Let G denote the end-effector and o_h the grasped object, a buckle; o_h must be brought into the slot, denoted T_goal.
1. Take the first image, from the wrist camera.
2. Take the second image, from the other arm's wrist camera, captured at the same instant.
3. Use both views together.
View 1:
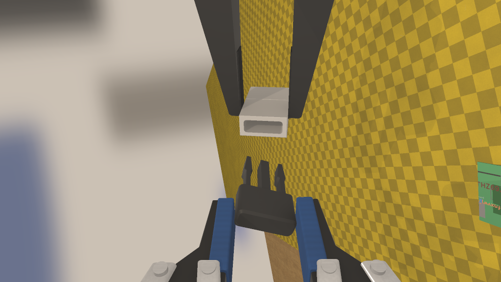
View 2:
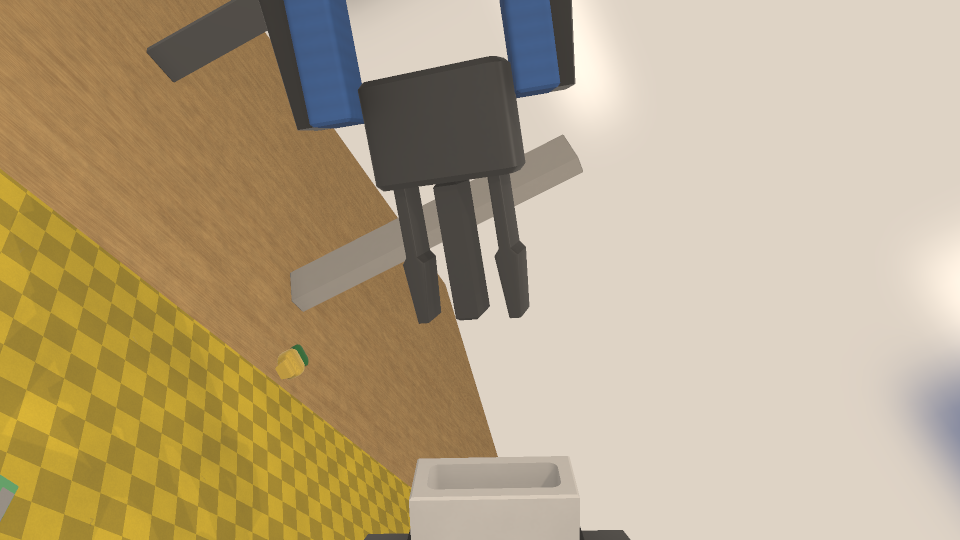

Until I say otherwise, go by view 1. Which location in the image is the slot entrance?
(263, 127)
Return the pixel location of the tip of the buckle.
(263, 165)
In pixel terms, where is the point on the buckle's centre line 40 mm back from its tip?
(265, 221)
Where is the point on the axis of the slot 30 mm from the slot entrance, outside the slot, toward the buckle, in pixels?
(256, 155)
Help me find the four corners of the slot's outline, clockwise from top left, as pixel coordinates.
(243, 119), (282, 121), (282, 133), (244, 132)
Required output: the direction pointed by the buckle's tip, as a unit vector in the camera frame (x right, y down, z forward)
[0.01, -0.51, 0.86]
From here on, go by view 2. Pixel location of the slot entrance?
(493, 475)
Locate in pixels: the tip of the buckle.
(473, 315)
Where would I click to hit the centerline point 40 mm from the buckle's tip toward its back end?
(434, 81)
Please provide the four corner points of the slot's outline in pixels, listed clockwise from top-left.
(430, 464), (556, 462), (562, 487), (426, 489)
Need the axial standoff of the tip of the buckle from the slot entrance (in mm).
26 mm
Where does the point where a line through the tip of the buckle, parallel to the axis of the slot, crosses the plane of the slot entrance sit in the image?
(477, 451)
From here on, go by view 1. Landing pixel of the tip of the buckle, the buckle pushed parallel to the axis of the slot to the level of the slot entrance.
(267, 139)
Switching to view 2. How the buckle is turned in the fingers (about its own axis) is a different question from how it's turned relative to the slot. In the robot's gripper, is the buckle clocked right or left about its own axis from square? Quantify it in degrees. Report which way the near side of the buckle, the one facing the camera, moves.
left, 18°
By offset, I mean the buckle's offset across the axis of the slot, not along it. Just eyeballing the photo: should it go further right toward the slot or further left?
It should go further right.
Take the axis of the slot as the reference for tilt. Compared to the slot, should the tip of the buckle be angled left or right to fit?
Left.
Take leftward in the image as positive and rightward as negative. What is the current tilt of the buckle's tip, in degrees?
-8°
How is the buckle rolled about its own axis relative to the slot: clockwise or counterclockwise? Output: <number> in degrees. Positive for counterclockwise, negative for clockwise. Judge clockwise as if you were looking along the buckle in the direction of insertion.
-18
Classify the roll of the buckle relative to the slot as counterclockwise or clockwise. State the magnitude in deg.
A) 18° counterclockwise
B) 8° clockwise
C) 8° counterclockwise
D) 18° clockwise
D
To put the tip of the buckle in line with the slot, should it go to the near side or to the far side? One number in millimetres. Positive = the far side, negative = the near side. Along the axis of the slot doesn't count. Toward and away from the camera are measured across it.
-8
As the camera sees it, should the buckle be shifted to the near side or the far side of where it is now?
the near side
